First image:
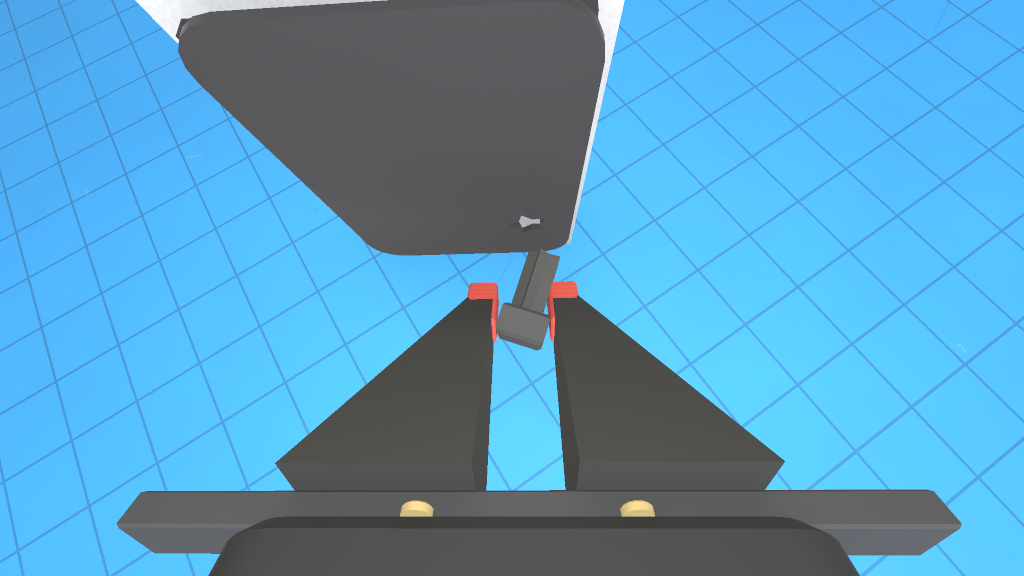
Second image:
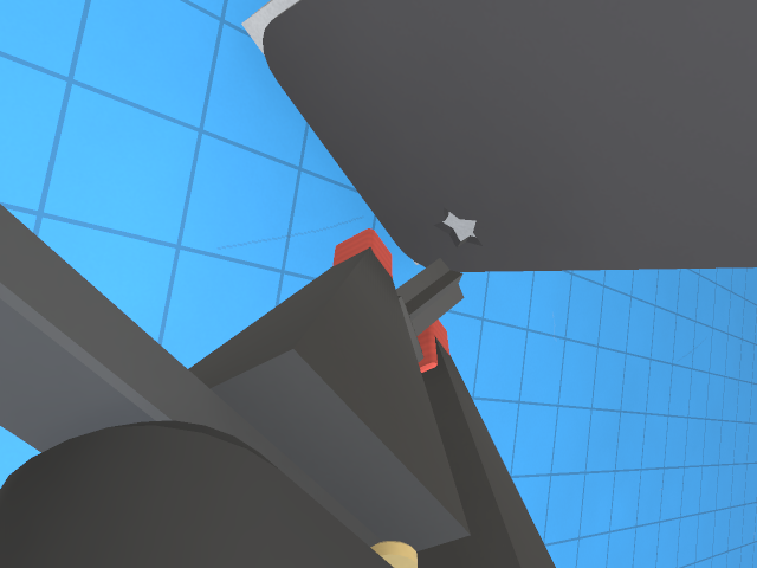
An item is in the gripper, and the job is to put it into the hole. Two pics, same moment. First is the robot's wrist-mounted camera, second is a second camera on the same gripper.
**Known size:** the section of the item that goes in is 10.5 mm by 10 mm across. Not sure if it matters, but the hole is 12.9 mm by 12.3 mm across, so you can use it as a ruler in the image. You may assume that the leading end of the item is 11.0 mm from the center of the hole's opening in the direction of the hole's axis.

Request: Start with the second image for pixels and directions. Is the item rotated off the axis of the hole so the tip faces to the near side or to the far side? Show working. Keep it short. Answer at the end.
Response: If it were straight, the item would be seen about 59° from end-on
It's seen about 49° from end-on
Its rear end leans 59 - 49 = 10° to the near side, so its tip points to the far side
Answer: Far side

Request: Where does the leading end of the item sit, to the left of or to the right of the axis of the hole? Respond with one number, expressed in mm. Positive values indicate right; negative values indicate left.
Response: 4.2

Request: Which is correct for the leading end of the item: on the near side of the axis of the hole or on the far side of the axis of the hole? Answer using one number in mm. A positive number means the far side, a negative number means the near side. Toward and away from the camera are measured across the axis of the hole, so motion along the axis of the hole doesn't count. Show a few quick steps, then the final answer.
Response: The second image: tip at [447, 279], hole at [458, 229]
The first image: tip at [545, 256], hole at [528, 224]
Let g be the gap along the axis, d the offset away from the second image's camera, and s the offset to the right in the second image
s ≈ 4.2 mm
In the second image it looks 10.5 mm out along the axis: 0.81 g + 0.59 d - 0.01 s = 10.5
In the first image it looks 5.1 mm across the axis (right is positive): 0.61 d + 0.79 s = 5.1
Solving: g = 10.9 mm, d = 2.9 mm
Answer: 2.9

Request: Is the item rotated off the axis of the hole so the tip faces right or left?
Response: Right
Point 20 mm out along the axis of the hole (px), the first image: [529, 284]
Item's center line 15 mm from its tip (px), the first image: [531, 300]
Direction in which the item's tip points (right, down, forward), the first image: [0.31, -0.92, 0.25]
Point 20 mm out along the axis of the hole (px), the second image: [415, 293]
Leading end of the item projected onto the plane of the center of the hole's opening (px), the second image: [469, 245]
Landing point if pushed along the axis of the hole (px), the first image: [544, 223]
